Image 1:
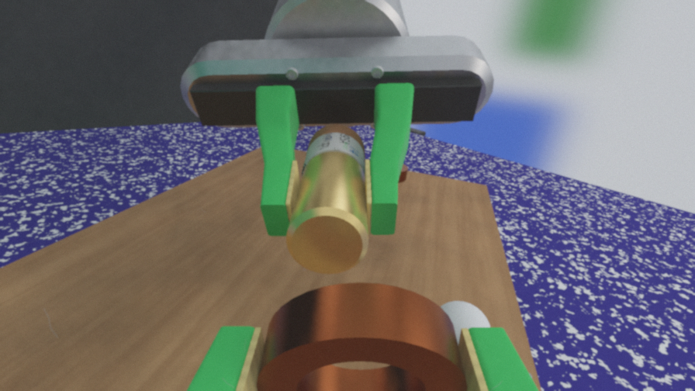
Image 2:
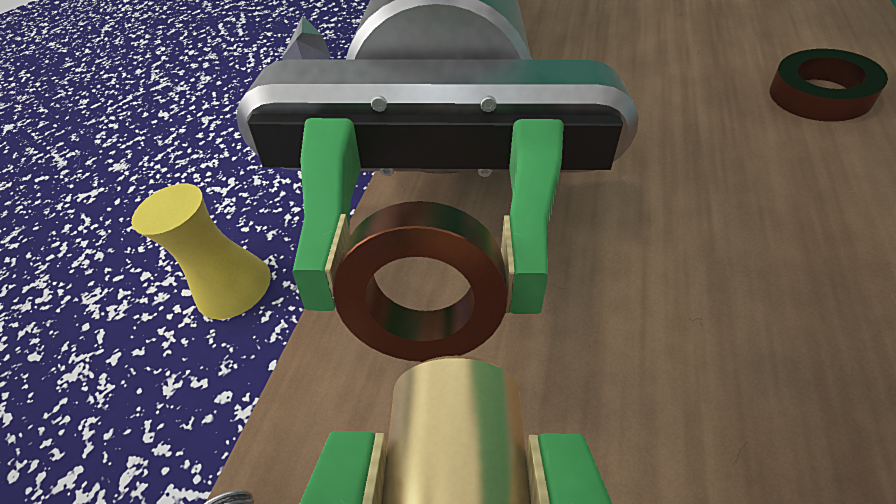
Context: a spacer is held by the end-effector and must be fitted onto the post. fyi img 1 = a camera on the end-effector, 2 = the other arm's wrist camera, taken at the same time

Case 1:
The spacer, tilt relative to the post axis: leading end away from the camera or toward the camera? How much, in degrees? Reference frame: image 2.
toward, 9°
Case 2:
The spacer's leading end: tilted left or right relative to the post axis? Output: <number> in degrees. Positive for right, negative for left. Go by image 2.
-1
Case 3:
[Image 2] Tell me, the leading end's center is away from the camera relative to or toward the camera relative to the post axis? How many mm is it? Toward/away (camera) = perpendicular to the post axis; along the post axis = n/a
away, 6.8 mm
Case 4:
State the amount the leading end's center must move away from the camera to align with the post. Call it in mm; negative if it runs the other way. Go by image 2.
-6.8
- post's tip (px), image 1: (326, 245)
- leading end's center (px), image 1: (360, 340)
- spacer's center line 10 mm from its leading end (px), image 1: (360, 389)
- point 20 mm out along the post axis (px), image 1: (321, 301)
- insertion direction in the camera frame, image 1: [0.01, -0.48, 0.87]
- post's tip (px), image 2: (456, 386)
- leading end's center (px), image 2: (419, 301)
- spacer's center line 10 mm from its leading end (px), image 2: (423, 275)
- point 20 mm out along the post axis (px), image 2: (457, 300)
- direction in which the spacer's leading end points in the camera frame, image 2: [-0.03, 0.56, -0.83]
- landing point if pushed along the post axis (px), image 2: (411, 403)
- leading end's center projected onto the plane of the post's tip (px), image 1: (358, 264)
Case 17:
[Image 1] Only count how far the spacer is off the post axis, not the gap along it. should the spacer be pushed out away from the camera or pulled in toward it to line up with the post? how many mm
pulled in toward the camera, 5.8 mm
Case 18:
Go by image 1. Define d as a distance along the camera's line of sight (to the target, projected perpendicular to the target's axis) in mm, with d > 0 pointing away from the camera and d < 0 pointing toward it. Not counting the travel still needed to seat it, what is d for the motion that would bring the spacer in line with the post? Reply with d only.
-5.8
